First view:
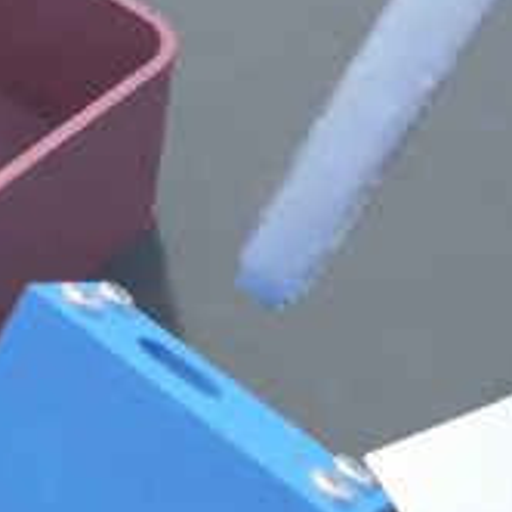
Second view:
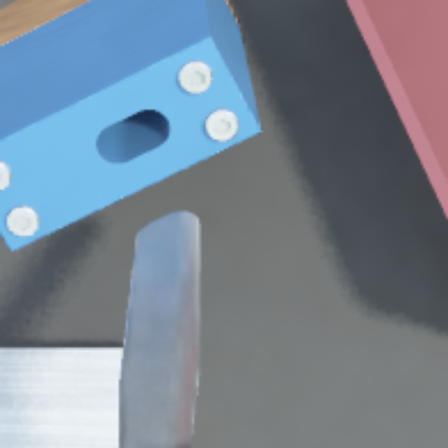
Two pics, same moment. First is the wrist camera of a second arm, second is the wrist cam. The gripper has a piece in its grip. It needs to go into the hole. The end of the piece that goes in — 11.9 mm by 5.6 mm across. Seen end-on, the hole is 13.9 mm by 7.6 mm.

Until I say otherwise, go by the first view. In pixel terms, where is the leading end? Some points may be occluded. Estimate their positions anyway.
[256, 294]

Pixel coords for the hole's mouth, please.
[180, 366]

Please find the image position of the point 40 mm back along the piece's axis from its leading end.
[415, 42]

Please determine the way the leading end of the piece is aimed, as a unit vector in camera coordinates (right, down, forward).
[-0.47, 0.83, 0.30]

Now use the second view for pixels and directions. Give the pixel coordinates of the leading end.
[168, 223]

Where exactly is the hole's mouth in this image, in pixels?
[133, 136]

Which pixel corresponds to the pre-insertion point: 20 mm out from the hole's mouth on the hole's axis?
[132, 185]

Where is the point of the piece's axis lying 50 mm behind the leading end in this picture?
[159, 379]

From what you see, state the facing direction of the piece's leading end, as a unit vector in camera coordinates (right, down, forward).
[0.04, -0.32, 0.95]

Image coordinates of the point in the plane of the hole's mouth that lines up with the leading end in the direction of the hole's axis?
[167, 196]

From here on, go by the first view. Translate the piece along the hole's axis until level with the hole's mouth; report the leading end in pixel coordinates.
[215, 359]

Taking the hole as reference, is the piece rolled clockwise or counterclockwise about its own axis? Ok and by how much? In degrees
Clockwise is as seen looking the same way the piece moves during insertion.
0 degrees

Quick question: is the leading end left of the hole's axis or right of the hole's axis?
Right

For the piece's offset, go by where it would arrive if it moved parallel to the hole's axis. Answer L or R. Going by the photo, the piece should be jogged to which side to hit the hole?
L

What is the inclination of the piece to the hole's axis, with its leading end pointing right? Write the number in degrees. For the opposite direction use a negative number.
-1

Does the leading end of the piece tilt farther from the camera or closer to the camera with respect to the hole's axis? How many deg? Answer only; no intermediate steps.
Farther, 3 degrees

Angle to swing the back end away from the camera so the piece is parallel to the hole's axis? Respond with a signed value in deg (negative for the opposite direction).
+3

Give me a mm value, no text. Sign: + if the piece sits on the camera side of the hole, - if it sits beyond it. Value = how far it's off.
-12.6

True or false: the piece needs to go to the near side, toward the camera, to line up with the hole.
True

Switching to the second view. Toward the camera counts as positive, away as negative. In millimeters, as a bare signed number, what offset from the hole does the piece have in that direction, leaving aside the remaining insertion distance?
-11.7

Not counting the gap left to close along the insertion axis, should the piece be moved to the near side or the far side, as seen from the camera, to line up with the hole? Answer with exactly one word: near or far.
near

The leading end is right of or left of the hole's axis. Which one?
Right

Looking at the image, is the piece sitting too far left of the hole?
No
